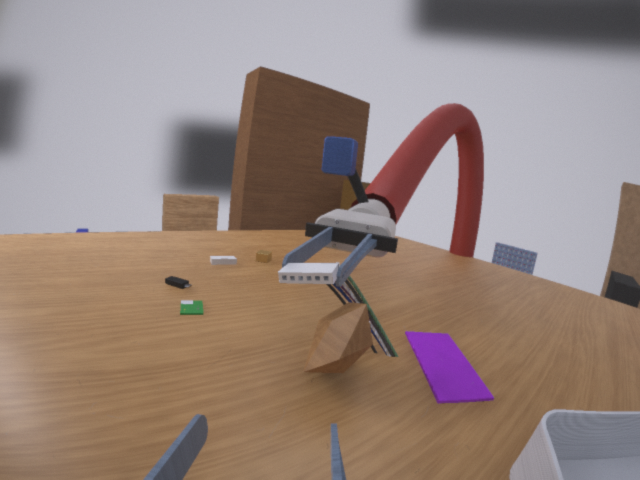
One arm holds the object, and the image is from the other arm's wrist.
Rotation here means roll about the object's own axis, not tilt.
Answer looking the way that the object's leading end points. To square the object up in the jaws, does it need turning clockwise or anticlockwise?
Anticlockwise
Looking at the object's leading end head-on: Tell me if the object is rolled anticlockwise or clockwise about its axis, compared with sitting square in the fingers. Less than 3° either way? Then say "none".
Anticlockwise
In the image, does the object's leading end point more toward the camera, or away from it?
Toward
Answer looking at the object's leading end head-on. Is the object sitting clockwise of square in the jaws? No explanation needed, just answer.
No
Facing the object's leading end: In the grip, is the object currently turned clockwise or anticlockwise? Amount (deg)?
11° anticlockwise
